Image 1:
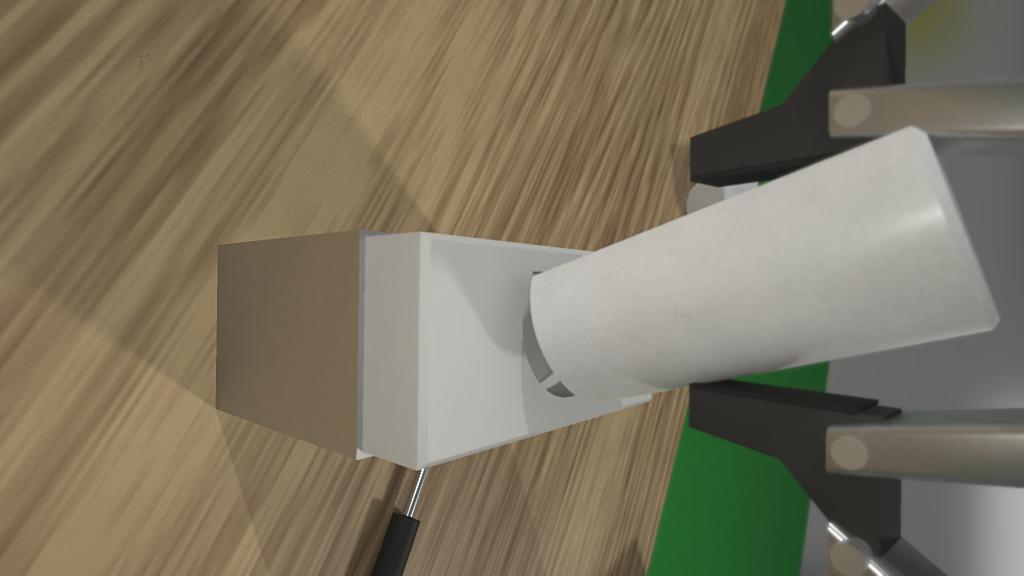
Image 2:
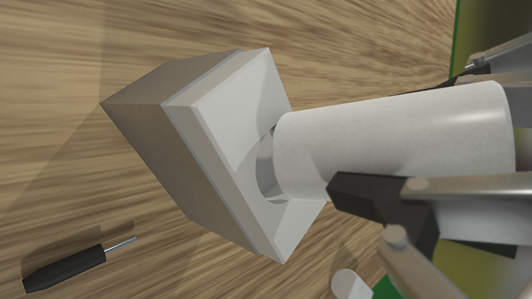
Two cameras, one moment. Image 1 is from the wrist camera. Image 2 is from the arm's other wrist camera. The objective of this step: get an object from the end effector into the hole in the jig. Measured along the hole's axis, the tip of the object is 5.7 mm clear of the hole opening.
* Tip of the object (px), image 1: (580, 322)
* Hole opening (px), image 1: (571, 318)
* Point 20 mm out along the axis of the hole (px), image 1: (650, 322)
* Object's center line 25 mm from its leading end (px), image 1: (684, 290)
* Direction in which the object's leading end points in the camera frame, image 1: [-0.72, 0.28, 0.64]
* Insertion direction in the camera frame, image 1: [-0.75, -0.01, 0.66]
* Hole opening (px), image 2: (285, 162)
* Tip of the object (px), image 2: (291, 156)
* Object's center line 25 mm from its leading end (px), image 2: (352, 151)
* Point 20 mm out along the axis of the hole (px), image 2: (325, 170)
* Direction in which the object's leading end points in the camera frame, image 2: [-0.85, 0.07, 0.52]
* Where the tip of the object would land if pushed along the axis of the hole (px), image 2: (281, 154)
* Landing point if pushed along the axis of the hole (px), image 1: (559, 321)
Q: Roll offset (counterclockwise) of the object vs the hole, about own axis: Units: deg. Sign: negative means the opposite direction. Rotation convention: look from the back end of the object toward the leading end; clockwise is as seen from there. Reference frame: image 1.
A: +1
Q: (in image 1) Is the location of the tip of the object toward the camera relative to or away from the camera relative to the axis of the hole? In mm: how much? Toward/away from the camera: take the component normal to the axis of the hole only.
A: Toward, 5 mm
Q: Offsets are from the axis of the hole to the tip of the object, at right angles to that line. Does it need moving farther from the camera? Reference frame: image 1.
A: Yes.
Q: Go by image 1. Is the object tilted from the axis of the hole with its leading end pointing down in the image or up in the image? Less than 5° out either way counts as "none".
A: Down
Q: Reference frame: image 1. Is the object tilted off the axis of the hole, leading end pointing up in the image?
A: No
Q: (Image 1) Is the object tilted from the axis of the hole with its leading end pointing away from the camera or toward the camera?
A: Away
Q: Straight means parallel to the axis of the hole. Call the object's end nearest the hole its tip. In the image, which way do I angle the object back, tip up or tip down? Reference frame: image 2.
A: Tip up
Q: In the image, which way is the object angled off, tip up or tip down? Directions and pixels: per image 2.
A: Tip down
